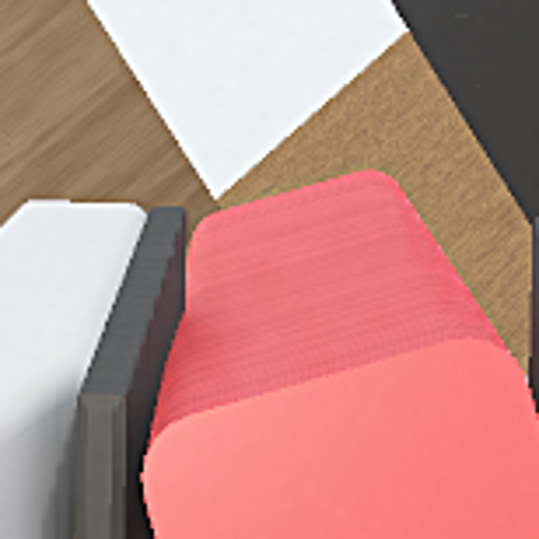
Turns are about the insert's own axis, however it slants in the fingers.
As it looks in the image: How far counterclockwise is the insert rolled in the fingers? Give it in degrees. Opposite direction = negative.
17
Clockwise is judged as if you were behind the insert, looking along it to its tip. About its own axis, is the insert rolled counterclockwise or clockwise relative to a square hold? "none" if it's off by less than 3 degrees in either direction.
counterclockwise
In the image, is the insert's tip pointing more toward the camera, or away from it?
away
